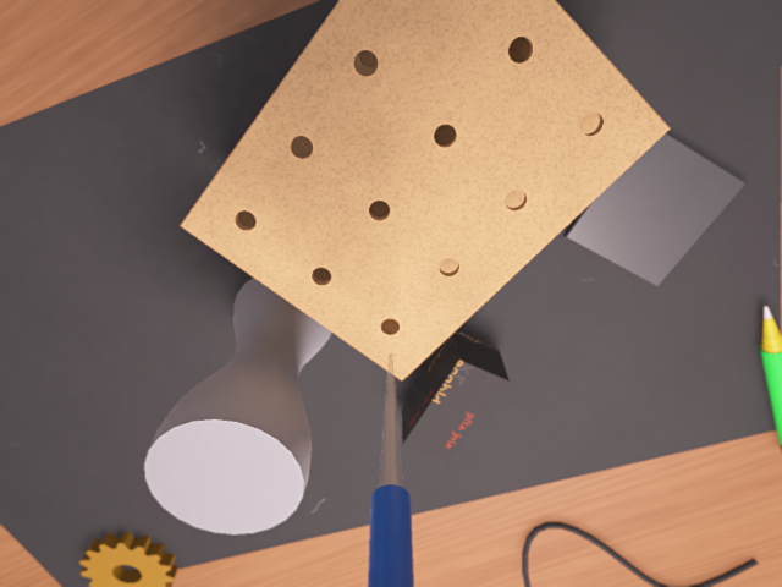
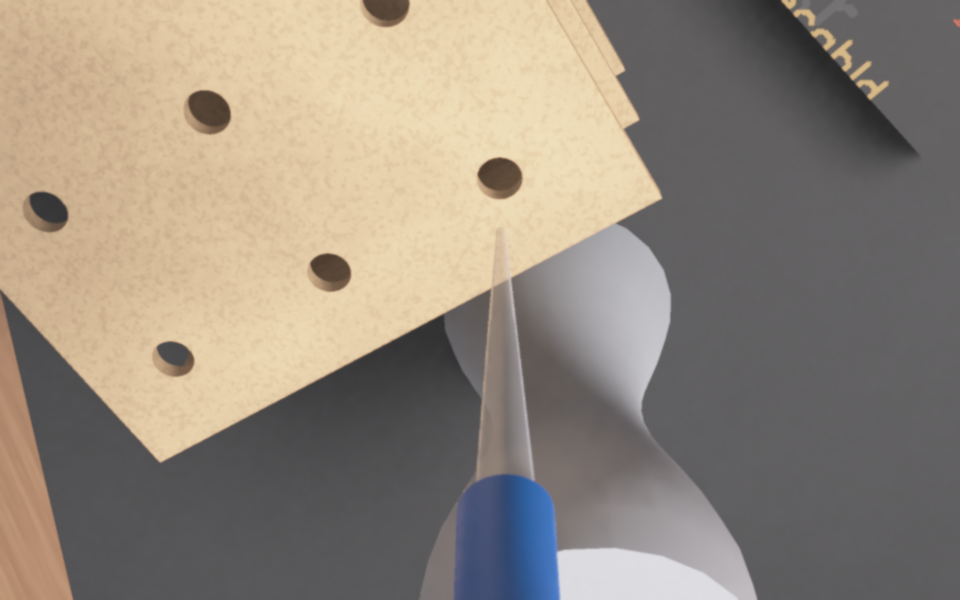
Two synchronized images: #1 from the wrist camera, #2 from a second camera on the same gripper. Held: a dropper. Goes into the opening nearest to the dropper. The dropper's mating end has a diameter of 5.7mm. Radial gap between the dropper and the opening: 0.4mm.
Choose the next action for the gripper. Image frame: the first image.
It's lined up and straight, so push it straight in.
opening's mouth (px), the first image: (390, 326)
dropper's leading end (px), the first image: (390, 354)
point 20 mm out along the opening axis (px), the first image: (390, 360)
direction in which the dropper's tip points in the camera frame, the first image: [0.00, -0.46, 0.89]
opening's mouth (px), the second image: (499, 178)
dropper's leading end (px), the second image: (500, 230)
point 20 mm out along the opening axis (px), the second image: (500, 243)
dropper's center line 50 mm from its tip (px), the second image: (504, 472)
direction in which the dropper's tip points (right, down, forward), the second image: [0.01, -0.50, 0.87]
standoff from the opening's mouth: 16.7 mm
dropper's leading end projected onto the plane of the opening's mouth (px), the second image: (499, 177)
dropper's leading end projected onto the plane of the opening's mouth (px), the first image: (390, 326)
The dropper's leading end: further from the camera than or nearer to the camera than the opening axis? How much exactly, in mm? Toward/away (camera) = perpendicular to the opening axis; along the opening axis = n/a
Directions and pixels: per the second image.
nearer, 0.2 mm
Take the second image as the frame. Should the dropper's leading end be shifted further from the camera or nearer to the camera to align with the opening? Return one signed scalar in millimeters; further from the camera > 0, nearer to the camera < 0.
+0.2
